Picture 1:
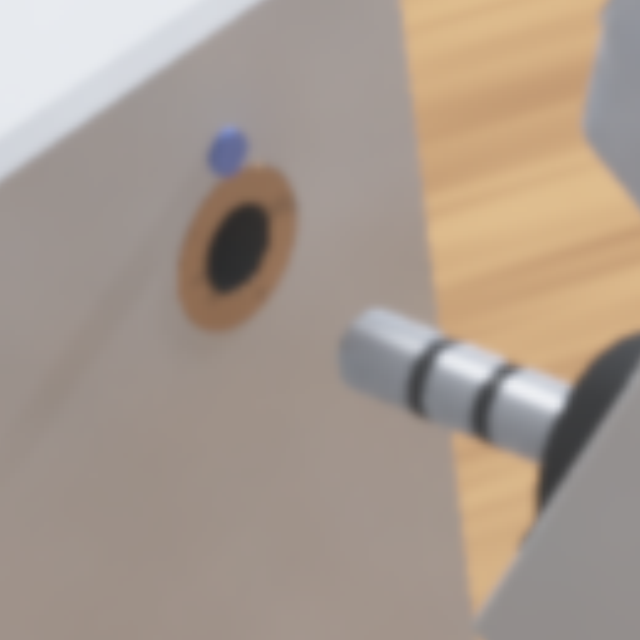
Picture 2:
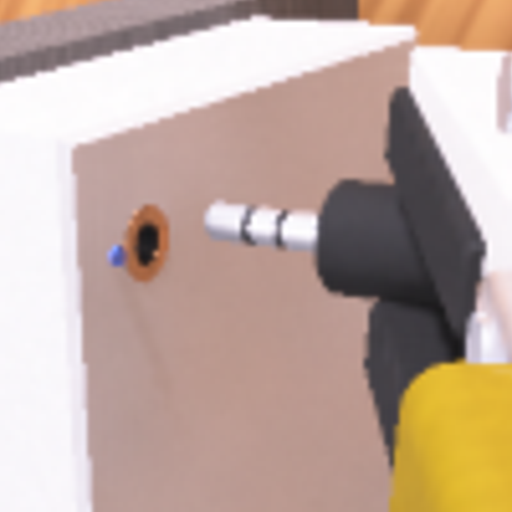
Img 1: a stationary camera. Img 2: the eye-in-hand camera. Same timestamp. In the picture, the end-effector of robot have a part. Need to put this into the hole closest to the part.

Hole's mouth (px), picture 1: (237,248)
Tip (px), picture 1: (357,345)
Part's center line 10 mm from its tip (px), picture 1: (540,420)
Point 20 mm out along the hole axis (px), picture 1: (608,396)
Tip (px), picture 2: (212,220)
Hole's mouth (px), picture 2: (146,243)
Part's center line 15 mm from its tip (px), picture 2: (353,238)
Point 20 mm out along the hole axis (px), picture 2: (333,269)
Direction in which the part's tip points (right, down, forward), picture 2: [-0.82, -0.10, 0.56]
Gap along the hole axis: 4.5 mm
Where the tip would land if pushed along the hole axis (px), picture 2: (172,215)
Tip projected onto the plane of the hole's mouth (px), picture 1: (276,312)
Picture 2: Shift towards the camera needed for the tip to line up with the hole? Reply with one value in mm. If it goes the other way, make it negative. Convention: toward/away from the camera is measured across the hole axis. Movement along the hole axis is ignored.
3.7
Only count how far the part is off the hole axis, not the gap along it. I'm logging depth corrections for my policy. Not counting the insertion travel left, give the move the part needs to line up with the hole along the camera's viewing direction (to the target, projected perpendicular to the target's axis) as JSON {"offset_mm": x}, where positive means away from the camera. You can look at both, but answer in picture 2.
{"offset_mm": -3.7}
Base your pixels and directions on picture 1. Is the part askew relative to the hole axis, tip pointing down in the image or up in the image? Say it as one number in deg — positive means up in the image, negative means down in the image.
0
